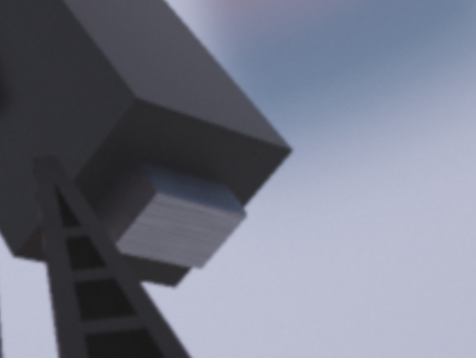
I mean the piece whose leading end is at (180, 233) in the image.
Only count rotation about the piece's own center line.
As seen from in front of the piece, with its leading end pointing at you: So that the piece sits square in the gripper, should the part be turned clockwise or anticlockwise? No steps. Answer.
Anticlockwise
